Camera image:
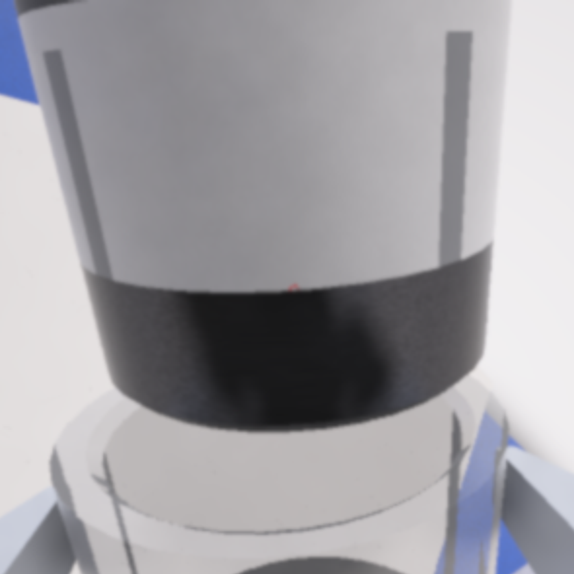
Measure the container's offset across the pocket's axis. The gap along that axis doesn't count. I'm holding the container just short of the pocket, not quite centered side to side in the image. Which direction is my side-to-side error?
Rightward.

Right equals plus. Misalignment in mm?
3.5 mm

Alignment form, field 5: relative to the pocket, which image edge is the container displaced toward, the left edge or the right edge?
Right edge
